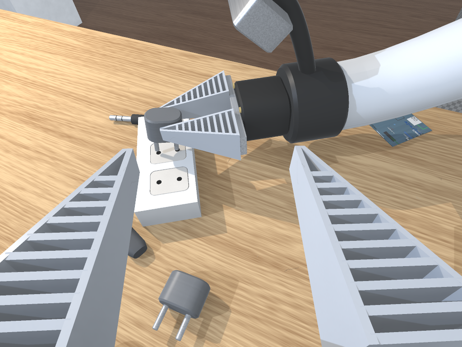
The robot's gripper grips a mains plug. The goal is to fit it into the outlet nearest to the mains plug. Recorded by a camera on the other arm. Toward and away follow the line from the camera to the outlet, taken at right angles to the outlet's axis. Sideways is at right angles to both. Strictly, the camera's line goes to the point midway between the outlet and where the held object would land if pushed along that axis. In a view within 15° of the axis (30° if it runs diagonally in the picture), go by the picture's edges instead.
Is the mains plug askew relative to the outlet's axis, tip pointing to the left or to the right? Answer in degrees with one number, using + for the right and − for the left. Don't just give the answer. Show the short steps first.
Tip at (167, 149)
30 mm back along its center line: (164, 125)
If it were straight, that would be at (159, 127)
The difference has a component of 5.0 px to the right
At about 1.1 px/mm, that's 5.0 / 1.1 = 4.5 mm
Its upper end leans asin(4.5 / 30) = 9° that way, so its tip points to the left
So: -9

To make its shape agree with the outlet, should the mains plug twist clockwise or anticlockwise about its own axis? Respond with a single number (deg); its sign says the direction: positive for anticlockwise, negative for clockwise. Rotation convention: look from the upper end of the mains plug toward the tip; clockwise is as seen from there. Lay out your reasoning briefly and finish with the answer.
Across its tip, its midline runs from (155, 150) to (178, 149)
Matched to the outlet, that would run from (155, 150) to (178, 149)
So it's rolled about 0°
So: 0

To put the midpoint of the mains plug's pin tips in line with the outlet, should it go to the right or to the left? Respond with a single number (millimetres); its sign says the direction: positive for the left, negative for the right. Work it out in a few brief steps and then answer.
Tip at (167, 149), outlet at (168, 151)
Gap along the axis ≈ 3.2 mm
Pushed straight in, it lands at (167, 151)
Its miss has a component of 0.5 px to the left
Scale that way ≈ 1.01 px/mm
Offset = 0.5 / 1.01 = 0.5 mm
So: -0.5

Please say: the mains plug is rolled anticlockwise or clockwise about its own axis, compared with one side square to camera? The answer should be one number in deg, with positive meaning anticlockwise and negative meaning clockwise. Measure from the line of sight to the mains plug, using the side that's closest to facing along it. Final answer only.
-4
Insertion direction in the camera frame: [0.06, 0.61, 0.79]
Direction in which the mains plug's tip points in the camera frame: [-0.06, 0.70, 0.72]
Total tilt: 9°
